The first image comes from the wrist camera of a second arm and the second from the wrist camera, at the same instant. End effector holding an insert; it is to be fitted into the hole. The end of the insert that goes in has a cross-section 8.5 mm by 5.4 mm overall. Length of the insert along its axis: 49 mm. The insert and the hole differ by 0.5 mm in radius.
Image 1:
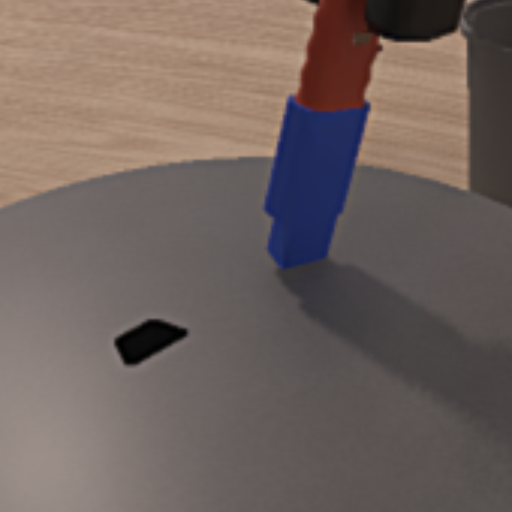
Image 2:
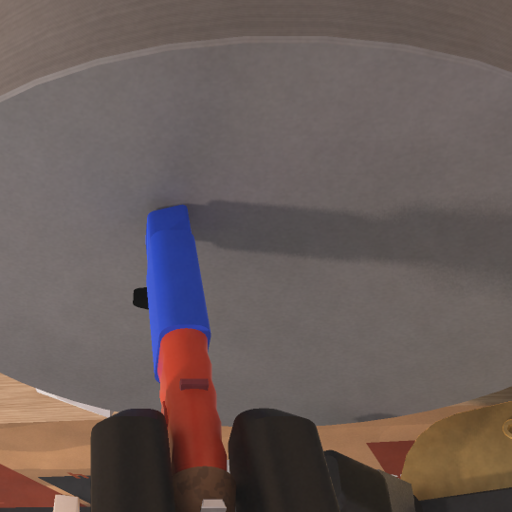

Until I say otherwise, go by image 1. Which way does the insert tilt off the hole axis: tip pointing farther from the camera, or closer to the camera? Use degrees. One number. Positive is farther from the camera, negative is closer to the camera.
-3

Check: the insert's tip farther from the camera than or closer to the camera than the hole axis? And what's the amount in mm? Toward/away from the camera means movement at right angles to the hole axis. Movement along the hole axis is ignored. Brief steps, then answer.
Image 1: tip at (292, 254), hole at (146, 339)
Image 2: tip at (165, 226), hole at (151, 298)
Let g be the gap along the axis, d the offset away from image 1's camera, and s the offset to the right in image 1
s ≈ 20.0 mm
In image 1 it looks 7.6 mm out along the axis: 0.79 g + 0.61 d - 0.06 s = 7.6
In image 2 it looks -10.2 mm out along the axis: 0.88 g - 0.28 d - 0.38 s = -10.2
Solving: g = 1.2 mm, d = 12.9 mm
So: 12.9 mm farther
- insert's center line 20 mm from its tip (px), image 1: (325, 118)
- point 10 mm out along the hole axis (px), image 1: (134, 273)
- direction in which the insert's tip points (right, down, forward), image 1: [-0.21, 0.78, 0.59]
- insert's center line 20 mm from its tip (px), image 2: (179, 340)
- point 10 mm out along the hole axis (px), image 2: (148, 353)
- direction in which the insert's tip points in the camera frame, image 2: [0.00, -0.67, 0.74]
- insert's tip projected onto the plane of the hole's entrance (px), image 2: (165, 219)
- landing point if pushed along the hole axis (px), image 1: (293, 262)

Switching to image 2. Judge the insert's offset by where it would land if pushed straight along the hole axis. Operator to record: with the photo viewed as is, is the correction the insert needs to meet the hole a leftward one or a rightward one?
Leftward

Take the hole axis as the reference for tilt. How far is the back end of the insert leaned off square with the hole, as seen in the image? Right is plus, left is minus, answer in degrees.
7°

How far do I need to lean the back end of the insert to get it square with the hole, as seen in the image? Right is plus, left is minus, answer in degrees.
-7°
